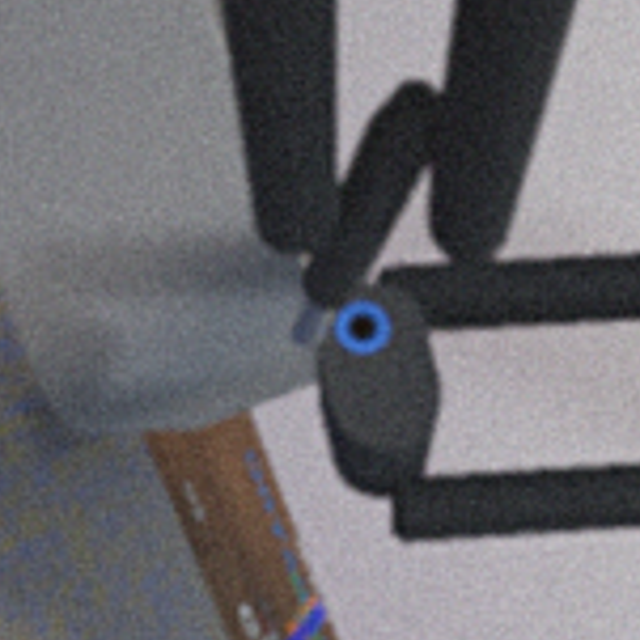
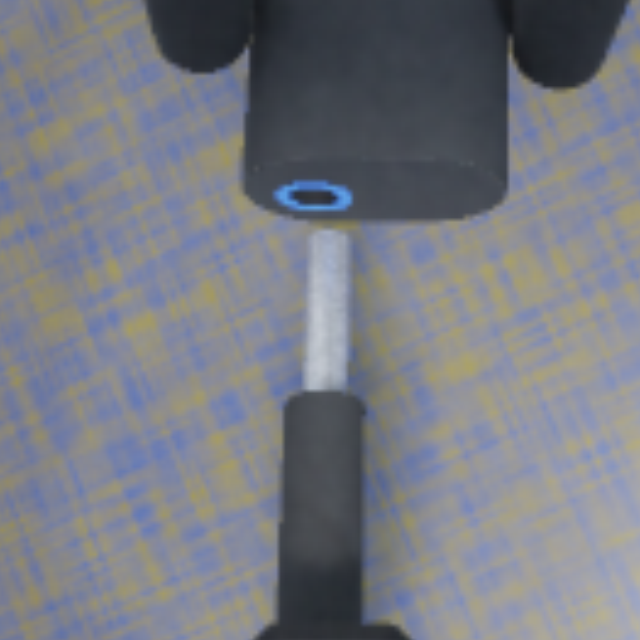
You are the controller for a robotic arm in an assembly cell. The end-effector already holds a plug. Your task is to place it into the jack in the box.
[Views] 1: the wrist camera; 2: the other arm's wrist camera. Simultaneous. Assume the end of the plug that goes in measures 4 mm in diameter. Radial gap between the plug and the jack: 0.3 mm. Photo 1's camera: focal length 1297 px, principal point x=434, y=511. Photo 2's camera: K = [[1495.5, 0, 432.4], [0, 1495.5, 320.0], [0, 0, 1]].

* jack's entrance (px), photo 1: x=362, y=327
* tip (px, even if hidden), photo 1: x=304, y=337
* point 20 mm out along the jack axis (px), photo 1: x=365, y=263
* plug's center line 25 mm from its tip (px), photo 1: x=341, y=260
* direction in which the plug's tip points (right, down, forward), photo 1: [-0.26, 0.23, 0.94]
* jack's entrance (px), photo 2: x=314, y=196
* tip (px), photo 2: x=329, y=235
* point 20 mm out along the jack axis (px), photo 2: x=302, y=412
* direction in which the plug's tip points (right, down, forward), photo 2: [-0.01, -0.88, 0.47]
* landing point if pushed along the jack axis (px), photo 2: x=329, y=227
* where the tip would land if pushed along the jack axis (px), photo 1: x=304, y=339
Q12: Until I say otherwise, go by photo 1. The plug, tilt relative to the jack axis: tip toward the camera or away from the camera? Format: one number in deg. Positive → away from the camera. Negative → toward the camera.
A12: 1
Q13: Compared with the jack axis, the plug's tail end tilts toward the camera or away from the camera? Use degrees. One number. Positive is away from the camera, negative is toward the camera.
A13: -1
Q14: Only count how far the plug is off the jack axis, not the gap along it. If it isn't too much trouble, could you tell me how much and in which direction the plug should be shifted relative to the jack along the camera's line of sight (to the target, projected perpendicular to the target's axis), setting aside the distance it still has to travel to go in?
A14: 2 mm away from the camera
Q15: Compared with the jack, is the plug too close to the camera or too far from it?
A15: Too close
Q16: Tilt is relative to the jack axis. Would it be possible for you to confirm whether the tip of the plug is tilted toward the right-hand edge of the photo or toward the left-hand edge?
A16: It is tilted toward the left-hand edge.
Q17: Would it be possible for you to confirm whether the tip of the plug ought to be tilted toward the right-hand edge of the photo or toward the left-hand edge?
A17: It ought to be tilted toward the right-hand edge.
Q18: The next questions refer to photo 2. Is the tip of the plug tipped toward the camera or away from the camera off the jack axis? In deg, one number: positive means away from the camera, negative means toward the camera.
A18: 11
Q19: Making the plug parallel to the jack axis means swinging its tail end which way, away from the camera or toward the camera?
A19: away
